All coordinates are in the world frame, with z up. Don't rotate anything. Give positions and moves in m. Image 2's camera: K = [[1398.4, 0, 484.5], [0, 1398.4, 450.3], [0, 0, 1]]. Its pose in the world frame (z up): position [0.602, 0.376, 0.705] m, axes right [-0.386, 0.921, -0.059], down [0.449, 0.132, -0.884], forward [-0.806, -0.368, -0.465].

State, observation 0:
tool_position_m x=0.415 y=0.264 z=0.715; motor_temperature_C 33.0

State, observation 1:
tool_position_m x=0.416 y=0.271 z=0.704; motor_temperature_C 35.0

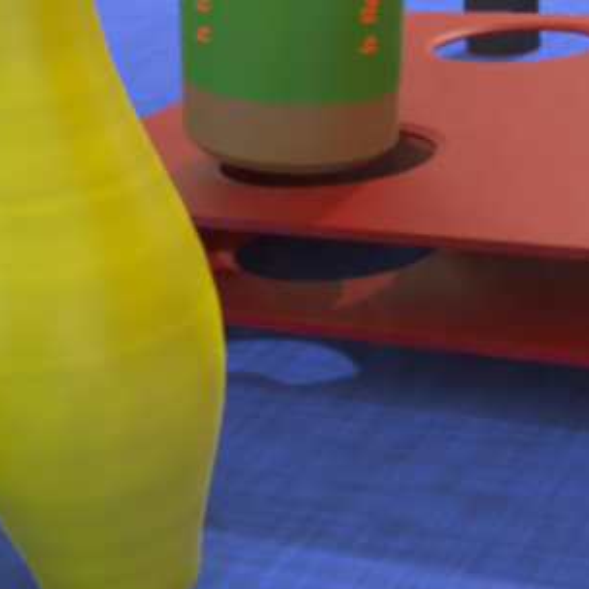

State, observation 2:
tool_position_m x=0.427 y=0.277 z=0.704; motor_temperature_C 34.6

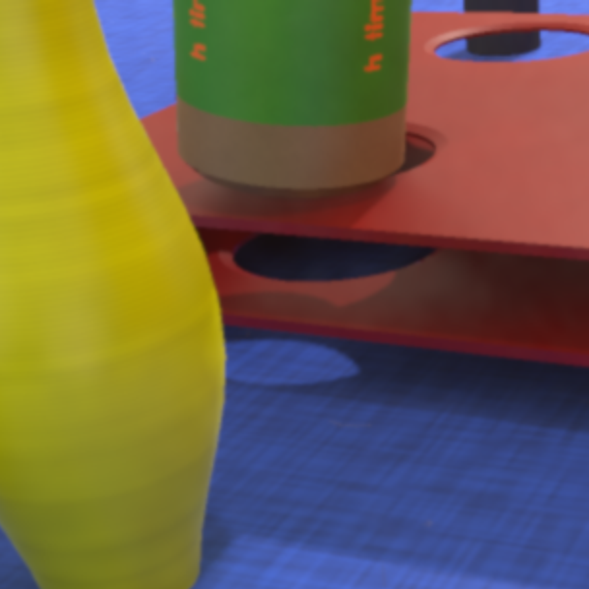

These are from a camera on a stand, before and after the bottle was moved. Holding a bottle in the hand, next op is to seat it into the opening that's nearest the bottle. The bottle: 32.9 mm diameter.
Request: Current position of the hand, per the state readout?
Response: x=0.427 y=0.277 z=0.704

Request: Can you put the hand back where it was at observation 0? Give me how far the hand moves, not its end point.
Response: x=-0.012 y=-0.013 z=0.011

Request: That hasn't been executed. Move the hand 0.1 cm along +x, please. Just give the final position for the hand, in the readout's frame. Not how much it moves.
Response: x=0.428 y=0.277 z=0.704

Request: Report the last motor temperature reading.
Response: 34.6 C
